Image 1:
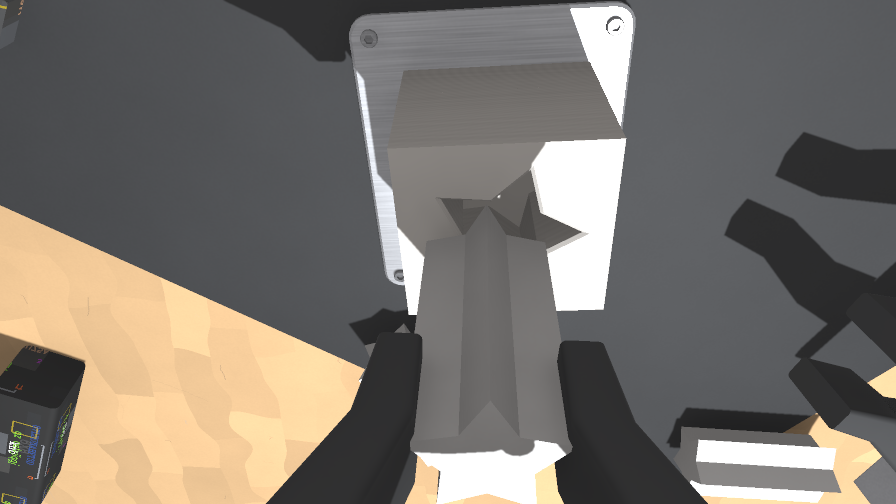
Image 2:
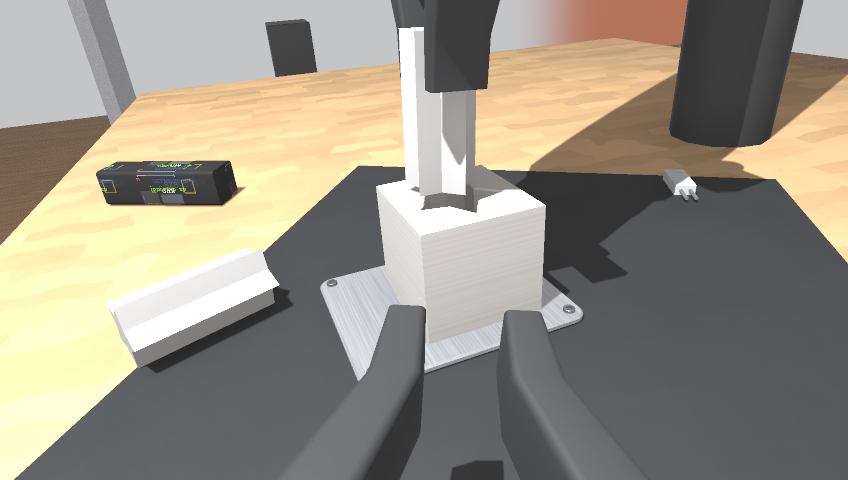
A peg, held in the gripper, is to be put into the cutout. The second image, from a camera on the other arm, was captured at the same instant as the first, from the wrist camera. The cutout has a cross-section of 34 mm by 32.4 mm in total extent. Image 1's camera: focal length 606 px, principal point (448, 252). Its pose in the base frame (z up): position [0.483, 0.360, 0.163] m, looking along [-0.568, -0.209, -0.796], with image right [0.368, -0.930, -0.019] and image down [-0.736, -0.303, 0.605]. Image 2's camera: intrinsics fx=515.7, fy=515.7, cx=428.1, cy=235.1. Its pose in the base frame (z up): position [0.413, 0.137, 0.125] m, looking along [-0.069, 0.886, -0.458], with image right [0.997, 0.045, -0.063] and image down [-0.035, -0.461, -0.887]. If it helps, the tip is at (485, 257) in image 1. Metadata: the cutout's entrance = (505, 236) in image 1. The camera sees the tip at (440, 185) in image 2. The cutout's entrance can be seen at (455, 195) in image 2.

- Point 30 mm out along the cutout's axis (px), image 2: (451, 117)
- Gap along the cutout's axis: 3 mm
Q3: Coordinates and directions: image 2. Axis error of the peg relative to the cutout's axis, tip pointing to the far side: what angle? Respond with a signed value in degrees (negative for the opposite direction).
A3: -2
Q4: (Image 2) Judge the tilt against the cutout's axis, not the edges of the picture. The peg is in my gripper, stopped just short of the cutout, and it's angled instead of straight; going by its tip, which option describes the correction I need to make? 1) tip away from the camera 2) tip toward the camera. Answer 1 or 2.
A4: 1
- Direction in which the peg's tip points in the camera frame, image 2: [0.02, 0.91, 0.42]
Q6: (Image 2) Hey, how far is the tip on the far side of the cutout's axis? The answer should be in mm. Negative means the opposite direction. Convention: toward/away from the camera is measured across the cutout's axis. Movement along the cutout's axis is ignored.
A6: 3
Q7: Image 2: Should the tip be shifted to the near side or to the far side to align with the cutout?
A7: Near side
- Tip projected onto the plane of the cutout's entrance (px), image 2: (441, 192)
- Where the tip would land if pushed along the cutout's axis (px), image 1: (484, 249)
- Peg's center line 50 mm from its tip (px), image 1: (487, 430)
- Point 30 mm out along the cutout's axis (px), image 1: (514, 327)
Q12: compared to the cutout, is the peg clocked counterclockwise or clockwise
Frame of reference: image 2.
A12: counterclockwise
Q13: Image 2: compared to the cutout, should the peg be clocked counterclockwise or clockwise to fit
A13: clockwise
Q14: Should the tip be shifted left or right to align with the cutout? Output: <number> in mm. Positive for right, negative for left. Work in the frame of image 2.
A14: 5
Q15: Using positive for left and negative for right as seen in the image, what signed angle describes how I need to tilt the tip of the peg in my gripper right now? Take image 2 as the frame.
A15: -2°
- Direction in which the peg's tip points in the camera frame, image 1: [0.04, -0.56, 0.82]
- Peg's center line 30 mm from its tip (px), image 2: (439, 106)
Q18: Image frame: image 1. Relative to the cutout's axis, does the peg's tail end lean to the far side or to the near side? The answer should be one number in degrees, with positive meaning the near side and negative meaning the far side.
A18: 3
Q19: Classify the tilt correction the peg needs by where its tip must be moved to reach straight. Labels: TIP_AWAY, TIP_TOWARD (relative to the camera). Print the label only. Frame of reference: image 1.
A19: TIP_TOWARD
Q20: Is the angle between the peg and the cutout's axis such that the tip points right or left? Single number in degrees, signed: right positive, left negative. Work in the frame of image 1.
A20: 1
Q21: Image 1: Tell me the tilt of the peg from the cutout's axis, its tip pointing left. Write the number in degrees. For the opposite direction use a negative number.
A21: -1
